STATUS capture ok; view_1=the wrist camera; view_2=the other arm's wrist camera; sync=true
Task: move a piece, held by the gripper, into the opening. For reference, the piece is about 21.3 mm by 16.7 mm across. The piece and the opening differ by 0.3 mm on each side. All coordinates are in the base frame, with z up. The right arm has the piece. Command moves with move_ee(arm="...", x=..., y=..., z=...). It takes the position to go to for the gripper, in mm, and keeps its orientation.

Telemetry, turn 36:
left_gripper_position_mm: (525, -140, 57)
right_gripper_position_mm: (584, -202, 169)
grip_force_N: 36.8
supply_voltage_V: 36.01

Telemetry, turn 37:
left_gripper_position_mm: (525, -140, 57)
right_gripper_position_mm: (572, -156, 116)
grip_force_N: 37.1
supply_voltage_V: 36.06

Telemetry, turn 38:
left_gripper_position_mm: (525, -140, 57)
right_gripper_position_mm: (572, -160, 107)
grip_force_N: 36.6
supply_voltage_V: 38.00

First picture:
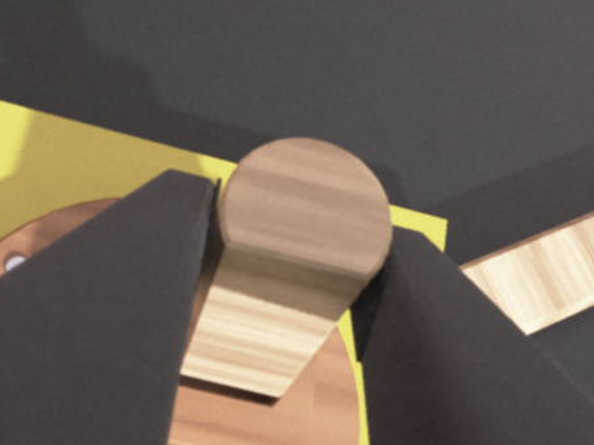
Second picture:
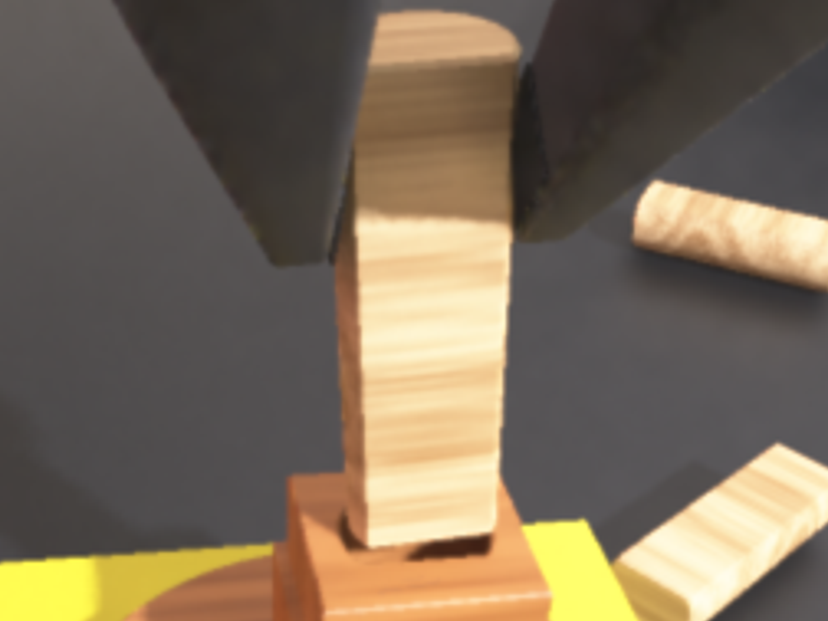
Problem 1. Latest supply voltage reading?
38.00 V
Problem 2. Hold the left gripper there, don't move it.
move_ee(arm="left", x=525, y=-140, z=57)
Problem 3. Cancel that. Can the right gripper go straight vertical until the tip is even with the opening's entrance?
move_ee(arm="right", x=572, y=-160, z=105)
